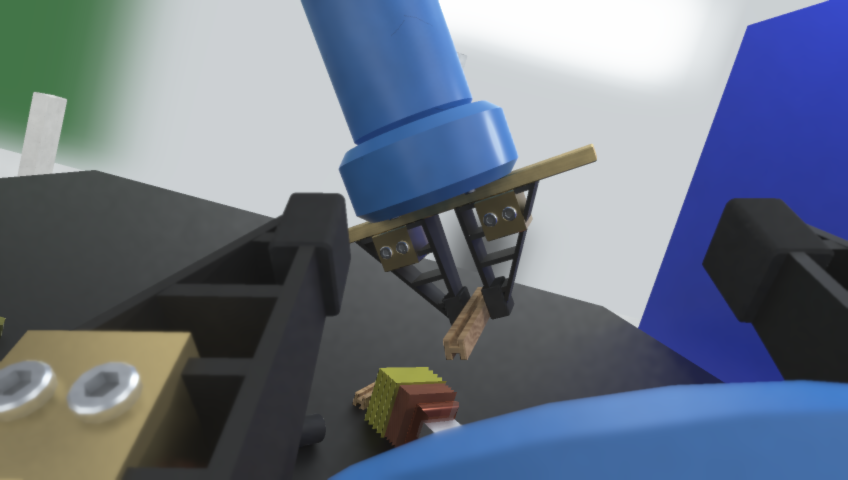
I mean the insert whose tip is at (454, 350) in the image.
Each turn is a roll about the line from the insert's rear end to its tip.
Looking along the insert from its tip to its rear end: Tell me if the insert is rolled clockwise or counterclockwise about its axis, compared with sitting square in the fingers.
clockwise
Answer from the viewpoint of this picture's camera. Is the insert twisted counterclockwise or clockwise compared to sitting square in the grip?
clockwise
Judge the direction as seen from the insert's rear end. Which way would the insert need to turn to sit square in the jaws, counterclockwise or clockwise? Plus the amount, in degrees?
clockwise, 11.9°
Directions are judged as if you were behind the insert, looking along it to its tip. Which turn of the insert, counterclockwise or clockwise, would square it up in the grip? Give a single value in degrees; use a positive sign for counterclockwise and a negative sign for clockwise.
-11.9
